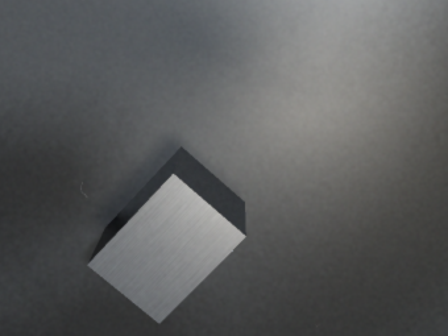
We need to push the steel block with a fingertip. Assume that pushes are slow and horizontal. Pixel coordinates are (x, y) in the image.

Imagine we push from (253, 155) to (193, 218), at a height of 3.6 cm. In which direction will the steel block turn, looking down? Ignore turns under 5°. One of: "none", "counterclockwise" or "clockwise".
none
